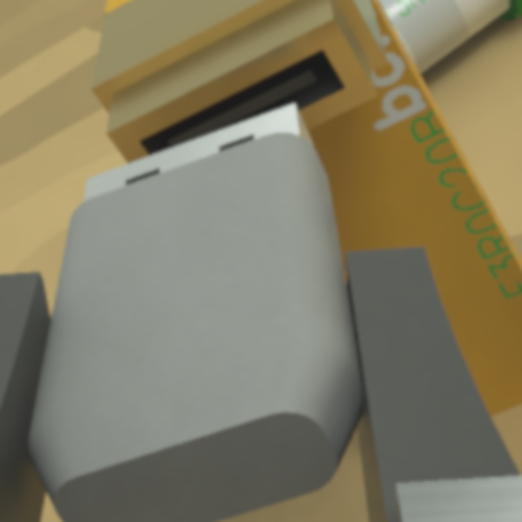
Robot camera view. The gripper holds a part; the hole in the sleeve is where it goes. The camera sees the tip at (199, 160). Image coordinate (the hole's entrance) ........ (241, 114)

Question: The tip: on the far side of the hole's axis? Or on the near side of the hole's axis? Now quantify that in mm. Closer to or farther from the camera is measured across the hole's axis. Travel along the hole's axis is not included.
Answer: near side, 1 mm

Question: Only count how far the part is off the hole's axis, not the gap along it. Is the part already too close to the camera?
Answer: Yes

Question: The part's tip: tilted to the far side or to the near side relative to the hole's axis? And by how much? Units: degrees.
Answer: far side, 1°

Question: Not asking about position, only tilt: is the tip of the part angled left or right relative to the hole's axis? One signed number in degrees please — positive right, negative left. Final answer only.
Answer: 0

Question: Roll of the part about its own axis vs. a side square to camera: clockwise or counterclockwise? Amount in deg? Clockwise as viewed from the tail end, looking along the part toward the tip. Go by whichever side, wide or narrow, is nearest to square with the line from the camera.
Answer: counterclockwise, 24°

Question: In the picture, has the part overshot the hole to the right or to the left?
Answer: It has overshot to the left.

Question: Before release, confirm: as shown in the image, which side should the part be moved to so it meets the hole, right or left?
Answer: Right

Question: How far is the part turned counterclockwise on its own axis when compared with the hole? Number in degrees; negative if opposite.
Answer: -7

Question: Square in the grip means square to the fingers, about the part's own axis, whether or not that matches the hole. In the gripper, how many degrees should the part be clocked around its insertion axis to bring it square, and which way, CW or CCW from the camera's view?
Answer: 18° CW
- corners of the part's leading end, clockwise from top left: (87, 177), (295, 102), (312, 142), (108, 215)
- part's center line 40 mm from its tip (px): (195, 420)
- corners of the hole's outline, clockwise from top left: (138, 141), (322, 48), (345, 87), (164, 176)
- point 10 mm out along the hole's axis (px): (243, 158)
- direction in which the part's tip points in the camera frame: [-0.04, -0.47, 0.88]
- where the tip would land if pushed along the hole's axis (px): (200, 107)
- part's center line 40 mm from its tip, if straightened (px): (194, 426)
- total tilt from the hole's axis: 1°
